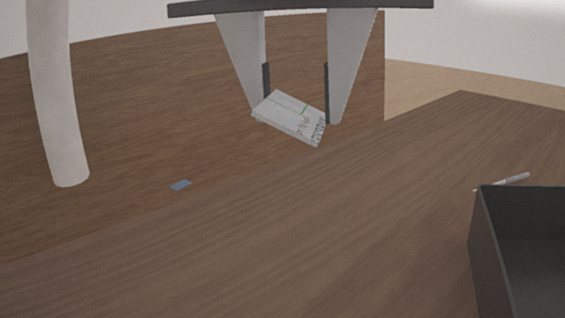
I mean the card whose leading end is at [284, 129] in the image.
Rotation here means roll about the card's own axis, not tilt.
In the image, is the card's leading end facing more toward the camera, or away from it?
toward
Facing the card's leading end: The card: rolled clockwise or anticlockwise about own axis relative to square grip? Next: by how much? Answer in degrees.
clockwise, 27°
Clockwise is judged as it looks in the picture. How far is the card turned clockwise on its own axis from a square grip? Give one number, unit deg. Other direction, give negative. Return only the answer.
27
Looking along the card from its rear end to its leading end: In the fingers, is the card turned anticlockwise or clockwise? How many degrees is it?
anticlockwise, 27°
